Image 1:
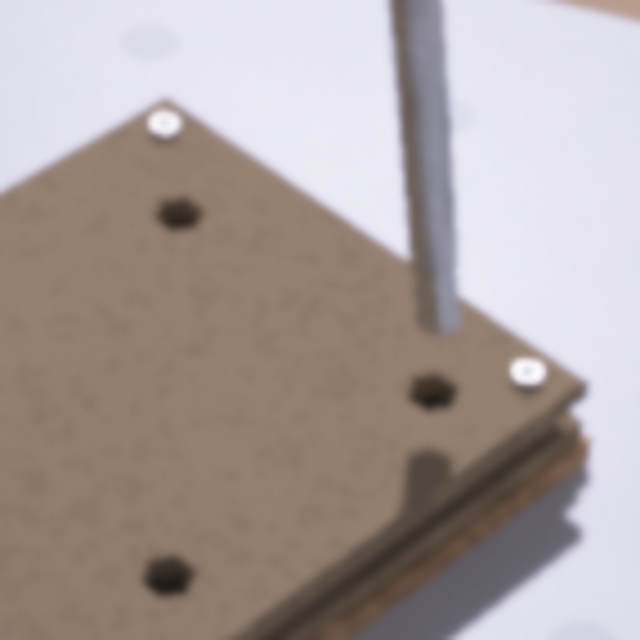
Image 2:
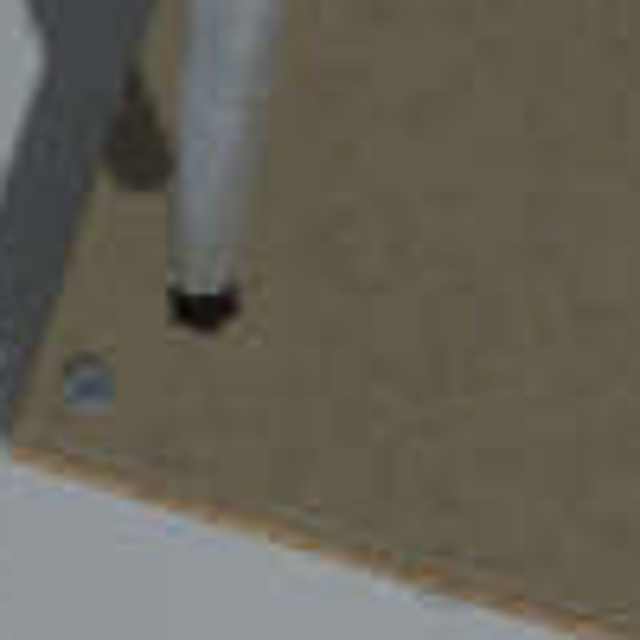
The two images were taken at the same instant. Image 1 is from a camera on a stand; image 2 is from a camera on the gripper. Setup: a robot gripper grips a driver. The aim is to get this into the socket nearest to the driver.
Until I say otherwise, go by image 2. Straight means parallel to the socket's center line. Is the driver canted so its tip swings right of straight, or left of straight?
Left

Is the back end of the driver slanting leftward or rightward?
It slants rightward.

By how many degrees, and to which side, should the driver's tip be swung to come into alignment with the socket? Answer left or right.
4 degrees, right

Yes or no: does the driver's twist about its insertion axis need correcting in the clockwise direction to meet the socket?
Yes

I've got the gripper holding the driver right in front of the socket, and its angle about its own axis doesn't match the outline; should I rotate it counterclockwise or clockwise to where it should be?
Rotate it 18° clockwise.

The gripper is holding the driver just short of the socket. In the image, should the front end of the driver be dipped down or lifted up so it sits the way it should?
up
